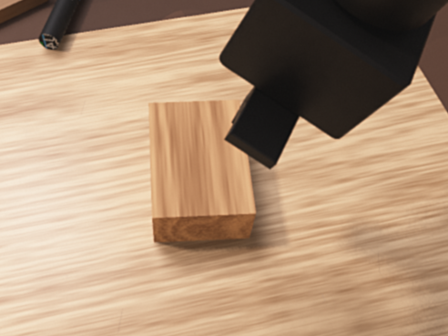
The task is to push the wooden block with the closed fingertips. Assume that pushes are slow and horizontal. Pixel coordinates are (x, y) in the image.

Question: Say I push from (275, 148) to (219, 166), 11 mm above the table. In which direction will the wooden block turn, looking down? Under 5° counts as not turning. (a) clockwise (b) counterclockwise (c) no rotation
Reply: c
